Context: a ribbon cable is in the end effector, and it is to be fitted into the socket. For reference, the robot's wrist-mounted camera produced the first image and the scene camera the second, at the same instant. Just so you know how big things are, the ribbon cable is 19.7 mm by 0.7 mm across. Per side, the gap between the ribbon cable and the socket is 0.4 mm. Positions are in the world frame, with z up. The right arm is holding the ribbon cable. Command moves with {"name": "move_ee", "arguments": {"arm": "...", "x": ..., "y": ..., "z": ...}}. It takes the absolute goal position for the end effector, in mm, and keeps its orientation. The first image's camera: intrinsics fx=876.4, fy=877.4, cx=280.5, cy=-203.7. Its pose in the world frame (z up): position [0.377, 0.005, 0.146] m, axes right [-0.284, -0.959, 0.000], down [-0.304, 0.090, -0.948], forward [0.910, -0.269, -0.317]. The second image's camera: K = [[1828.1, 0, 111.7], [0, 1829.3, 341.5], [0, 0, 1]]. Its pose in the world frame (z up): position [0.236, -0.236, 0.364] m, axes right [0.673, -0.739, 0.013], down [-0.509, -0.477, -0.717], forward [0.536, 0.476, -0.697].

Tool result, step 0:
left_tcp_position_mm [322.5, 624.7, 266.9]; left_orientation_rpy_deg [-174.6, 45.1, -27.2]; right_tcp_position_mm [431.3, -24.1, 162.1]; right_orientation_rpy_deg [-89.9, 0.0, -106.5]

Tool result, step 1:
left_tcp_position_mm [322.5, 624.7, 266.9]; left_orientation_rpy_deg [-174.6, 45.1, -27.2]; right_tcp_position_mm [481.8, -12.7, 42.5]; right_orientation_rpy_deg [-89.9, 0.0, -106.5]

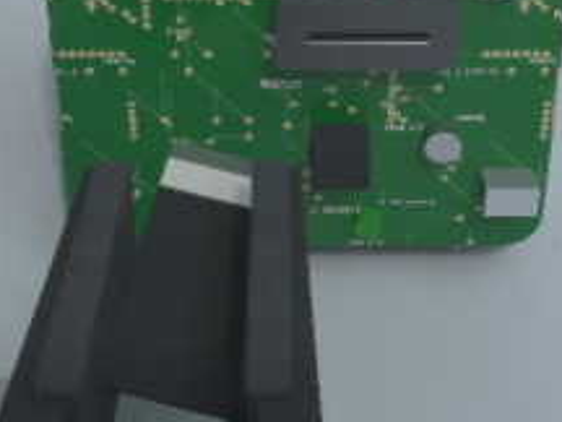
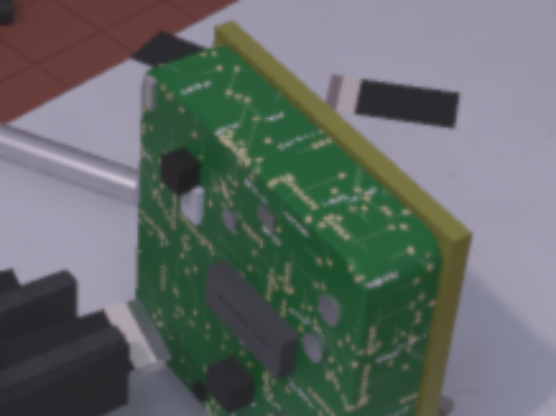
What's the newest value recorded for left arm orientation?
[-174.6, 45.1, -27.2]
